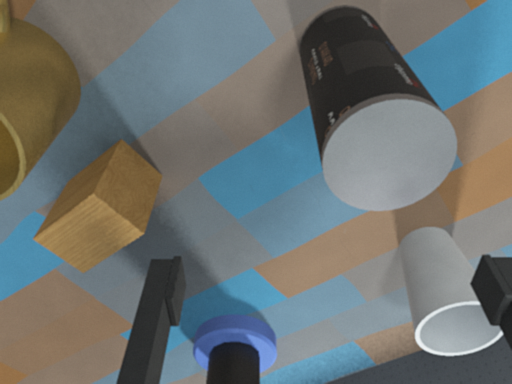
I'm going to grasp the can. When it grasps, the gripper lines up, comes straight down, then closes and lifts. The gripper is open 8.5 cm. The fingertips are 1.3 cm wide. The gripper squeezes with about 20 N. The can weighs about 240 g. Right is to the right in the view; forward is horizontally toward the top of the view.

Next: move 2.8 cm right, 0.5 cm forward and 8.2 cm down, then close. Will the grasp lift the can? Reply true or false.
true
